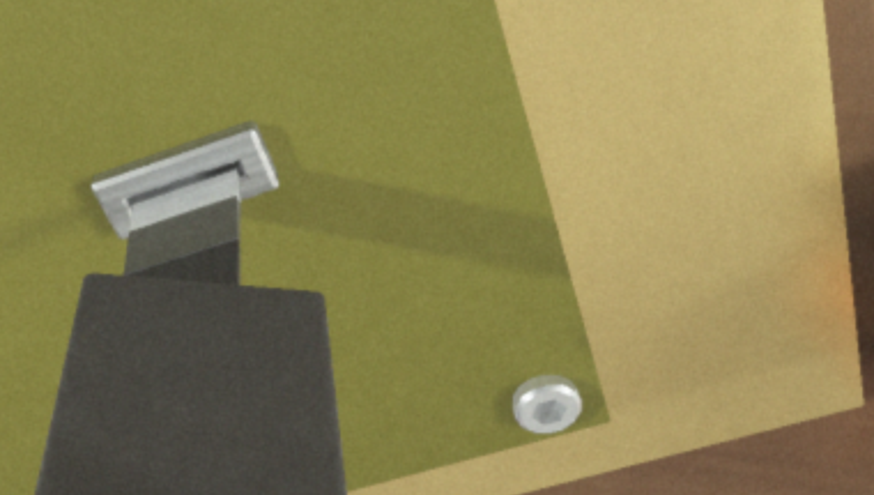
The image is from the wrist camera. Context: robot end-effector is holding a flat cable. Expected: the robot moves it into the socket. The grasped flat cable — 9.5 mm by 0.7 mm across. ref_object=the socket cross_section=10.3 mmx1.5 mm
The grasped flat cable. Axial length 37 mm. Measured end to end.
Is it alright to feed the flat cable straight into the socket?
Yes. It's lined up and straight, so guide it straight in.
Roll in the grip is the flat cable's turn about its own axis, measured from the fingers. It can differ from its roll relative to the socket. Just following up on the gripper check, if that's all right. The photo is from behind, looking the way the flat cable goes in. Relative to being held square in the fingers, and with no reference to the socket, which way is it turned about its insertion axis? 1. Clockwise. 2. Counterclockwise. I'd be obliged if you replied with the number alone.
2
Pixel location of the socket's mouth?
(184, 189)
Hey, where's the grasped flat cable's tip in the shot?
(185, 191)
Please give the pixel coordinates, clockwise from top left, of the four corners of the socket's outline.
(125, 200), (238, 162), (244, 177), (132, 215)
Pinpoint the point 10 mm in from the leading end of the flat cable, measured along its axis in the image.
(181, 259)
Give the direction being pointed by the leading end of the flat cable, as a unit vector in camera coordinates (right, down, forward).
[0.01, -0.57, 0.82]
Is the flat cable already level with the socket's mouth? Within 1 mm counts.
yes
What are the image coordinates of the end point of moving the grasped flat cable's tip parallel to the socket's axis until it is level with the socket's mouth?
(185, 188)
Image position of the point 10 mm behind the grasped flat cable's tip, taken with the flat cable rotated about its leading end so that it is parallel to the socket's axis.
(181, 259)
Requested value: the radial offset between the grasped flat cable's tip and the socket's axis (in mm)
0.1 mm
